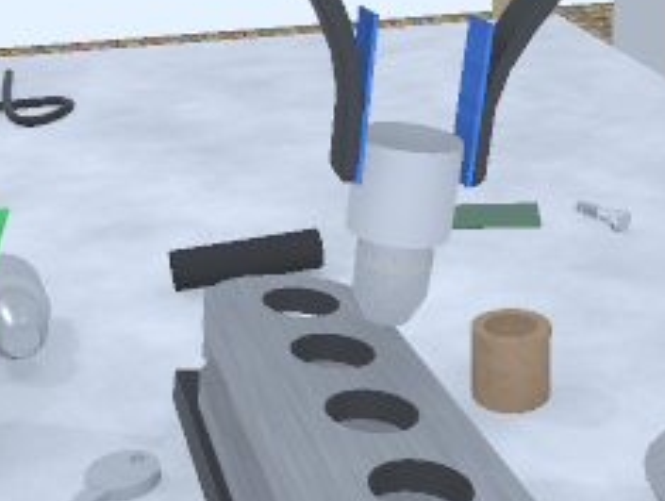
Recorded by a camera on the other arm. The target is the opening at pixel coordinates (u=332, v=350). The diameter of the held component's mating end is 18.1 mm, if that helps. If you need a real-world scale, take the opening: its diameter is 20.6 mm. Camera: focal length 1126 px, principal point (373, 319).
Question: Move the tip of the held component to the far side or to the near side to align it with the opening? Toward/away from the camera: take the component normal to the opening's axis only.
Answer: near side
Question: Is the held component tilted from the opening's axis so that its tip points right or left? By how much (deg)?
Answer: left, 1°
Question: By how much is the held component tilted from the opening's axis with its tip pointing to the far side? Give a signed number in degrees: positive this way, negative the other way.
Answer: 3
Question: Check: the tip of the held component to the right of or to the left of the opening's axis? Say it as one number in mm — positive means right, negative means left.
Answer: 11.7
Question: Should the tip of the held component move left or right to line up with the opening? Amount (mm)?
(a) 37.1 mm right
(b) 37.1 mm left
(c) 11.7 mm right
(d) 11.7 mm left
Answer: d
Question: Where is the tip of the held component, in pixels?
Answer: (386, 315)
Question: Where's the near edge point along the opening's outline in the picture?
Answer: (330, 368)
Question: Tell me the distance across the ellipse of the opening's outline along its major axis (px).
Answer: 86 px
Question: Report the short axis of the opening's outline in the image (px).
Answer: 34 px
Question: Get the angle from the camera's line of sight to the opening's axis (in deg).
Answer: 66°
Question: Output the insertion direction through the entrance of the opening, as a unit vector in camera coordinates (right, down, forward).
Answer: [-0.11, 0.92, 0.37]
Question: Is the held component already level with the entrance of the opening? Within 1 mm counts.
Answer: no
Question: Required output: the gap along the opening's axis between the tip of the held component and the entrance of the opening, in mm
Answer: 8.9 mm
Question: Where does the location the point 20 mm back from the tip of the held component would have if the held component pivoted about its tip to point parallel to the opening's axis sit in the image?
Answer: (395, 236)
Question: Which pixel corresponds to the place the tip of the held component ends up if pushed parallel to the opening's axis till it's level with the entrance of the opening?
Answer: (382, 350)
